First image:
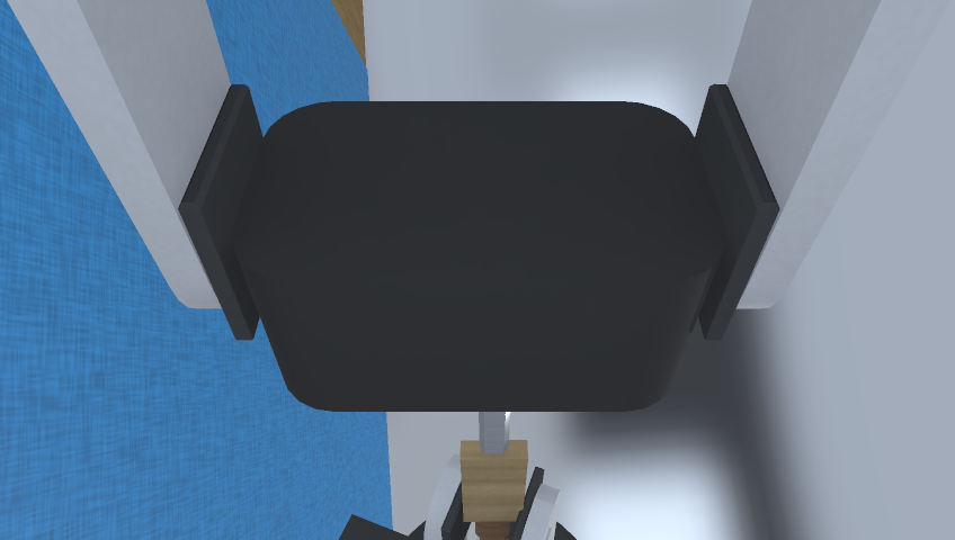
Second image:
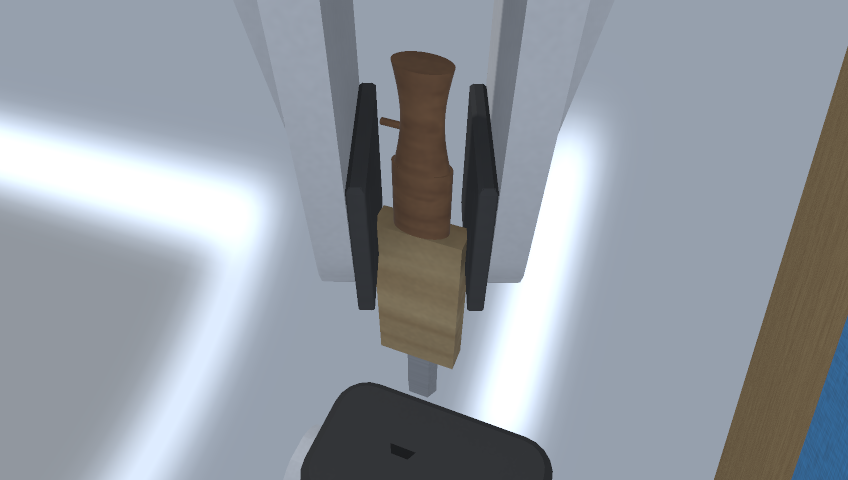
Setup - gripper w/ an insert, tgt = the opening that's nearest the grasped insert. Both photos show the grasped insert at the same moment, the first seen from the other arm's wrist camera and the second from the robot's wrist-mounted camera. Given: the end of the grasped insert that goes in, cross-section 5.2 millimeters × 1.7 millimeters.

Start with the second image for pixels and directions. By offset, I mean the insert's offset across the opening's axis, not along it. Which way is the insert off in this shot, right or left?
It's off to the right.
